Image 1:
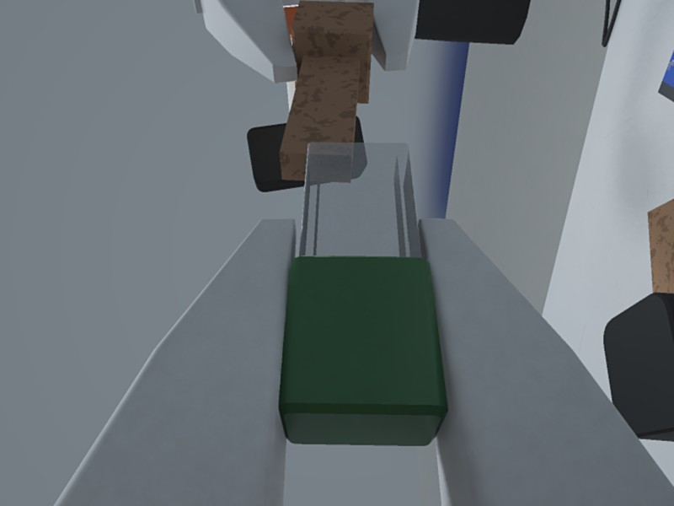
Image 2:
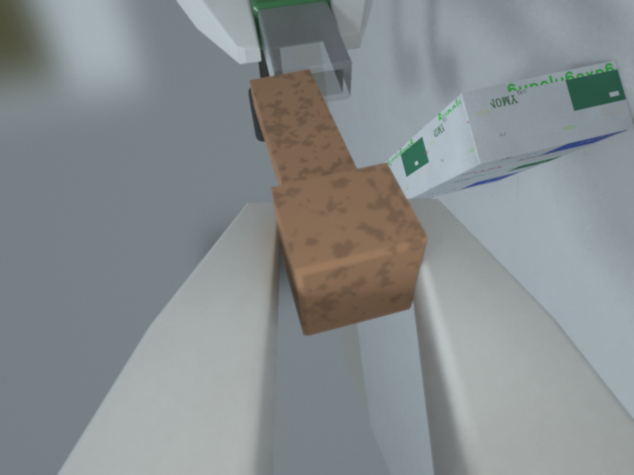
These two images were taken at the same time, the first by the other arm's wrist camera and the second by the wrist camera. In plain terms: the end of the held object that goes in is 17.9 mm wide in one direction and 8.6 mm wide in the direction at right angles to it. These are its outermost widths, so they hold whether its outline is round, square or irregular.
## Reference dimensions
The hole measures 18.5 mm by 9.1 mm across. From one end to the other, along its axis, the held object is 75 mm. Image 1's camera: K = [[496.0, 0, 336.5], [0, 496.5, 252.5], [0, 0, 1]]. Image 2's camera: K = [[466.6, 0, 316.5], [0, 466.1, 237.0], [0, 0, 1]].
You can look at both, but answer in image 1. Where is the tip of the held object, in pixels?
(315,168)
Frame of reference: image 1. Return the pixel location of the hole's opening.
(357,165)
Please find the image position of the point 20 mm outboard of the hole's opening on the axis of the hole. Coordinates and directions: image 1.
(356,115)
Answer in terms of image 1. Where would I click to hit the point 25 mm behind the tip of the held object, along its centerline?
(324,114)
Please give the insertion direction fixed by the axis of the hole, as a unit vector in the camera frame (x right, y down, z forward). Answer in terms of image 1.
[-0.02, 0.79, -0.62]
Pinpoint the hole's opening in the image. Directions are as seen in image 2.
(314,85)
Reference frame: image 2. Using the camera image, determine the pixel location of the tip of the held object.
(281,87)
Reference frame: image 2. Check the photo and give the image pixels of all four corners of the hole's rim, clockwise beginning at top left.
(283,77), (343,68), (342,93), (285,102)
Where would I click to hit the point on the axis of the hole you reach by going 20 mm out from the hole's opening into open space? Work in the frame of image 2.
(328,129)
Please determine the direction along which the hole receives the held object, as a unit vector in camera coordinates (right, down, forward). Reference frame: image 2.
[-0.21, -0.80, 0.55]
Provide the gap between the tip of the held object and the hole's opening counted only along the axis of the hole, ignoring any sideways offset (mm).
2.7
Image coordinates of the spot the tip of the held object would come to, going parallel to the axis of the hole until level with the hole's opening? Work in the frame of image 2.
(279,81)
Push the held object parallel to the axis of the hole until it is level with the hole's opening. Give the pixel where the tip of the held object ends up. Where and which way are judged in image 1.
(315,175)
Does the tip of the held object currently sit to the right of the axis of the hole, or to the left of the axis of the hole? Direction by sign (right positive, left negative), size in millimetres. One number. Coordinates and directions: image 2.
-9.7
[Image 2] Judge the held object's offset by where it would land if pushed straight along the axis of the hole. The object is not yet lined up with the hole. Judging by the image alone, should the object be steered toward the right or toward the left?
Toward the right
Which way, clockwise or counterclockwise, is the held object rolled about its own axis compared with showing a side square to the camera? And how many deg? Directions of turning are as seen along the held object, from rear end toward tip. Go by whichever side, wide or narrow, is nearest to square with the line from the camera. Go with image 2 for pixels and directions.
13.1° clockwise
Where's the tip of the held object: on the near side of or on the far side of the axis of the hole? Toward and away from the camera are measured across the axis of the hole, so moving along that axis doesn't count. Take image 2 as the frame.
Near side
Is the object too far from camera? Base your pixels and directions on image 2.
No
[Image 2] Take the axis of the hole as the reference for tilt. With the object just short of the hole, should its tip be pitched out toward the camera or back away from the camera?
Out toward the camera
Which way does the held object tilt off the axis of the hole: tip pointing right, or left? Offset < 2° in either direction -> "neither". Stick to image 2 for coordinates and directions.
Left
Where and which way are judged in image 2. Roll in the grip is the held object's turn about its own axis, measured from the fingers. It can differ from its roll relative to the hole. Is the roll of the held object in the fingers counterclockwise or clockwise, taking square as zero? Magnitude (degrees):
0.7° counterclockwise
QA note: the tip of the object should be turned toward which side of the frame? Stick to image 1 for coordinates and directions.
Right
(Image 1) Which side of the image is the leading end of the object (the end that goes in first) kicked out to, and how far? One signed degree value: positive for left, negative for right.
3.2°
